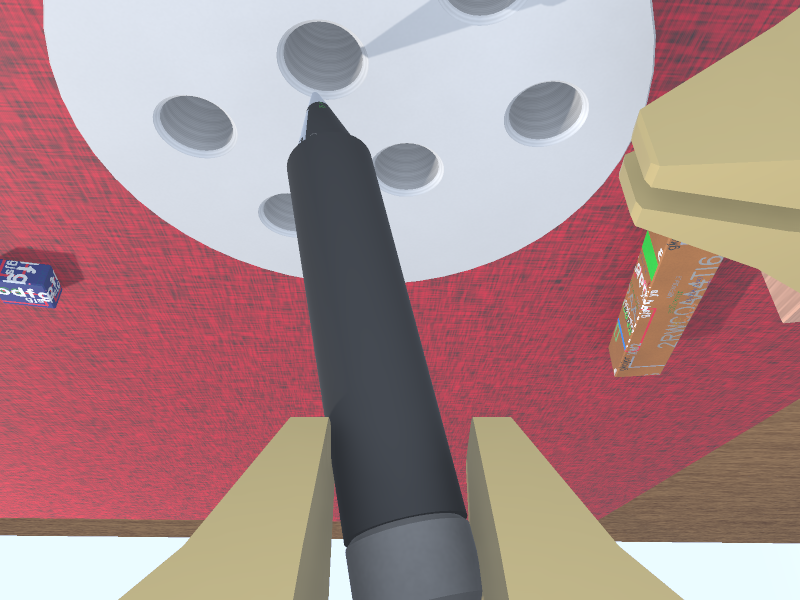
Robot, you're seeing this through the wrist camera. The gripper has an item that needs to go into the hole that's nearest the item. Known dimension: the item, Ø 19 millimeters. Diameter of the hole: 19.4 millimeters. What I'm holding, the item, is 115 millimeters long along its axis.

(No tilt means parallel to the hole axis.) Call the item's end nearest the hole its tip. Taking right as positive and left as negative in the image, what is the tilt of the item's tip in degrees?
-12°
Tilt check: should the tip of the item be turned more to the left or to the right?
right
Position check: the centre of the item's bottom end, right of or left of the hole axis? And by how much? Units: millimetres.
Left, 1.0 mm
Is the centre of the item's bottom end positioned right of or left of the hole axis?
Left
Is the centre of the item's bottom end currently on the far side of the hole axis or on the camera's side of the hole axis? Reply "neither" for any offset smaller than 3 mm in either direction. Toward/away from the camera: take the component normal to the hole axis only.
Far side
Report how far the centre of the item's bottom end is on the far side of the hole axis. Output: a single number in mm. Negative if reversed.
5.1
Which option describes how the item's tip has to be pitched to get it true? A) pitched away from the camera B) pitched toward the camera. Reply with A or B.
B
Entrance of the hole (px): (322, 62)
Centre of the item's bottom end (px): (315, 95)
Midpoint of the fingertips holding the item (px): (400, 439)
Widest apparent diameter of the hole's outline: 81 px
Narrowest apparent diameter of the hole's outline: 68 px
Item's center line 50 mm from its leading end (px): (348, 253)
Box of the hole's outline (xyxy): [282, 25, 362, 94]
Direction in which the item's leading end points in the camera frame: [-0.21, -0.82, 0.53]
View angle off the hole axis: 36 deg
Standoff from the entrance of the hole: 6.3 mm
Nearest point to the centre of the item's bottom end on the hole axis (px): (321, 78)
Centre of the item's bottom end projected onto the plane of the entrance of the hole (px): (316, 78)
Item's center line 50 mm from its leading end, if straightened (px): (295, 260)
